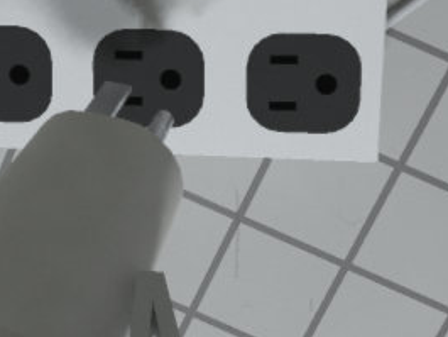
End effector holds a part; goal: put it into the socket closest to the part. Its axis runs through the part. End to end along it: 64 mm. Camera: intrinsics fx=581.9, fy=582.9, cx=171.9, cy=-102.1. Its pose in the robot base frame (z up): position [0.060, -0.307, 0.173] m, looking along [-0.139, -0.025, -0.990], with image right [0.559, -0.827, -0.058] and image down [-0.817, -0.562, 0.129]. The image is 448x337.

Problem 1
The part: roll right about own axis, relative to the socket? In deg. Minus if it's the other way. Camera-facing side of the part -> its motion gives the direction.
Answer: 0
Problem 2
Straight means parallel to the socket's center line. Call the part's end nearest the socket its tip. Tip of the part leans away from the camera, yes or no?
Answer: No
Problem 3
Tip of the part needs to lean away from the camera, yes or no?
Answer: Yes
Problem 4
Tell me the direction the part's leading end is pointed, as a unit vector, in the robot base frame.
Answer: [0.28, -0.12, -0.95]
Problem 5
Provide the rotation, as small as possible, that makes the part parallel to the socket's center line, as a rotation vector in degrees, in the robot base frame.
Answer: [7, 16, 0]
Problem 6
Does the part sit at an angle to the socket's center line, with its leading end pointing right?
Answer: Yes
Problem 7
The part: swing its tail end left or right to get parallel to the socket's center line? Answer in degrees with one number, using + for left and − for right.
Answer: -13
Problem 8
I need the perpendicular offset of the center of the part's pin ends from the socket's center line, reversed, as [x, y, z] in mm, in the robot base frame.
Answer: [0.0, 0.0, 0.0]
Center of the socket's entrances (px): (148, 78)
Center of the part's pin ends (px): (140, 112)
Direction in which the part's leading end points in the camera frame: [0.31, -0.28, 0.91]
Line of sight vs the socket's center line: 25°
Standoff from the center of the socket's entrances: 18.0 mm
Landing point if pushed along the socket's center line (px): (148, 78)
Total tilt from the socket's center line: 18°
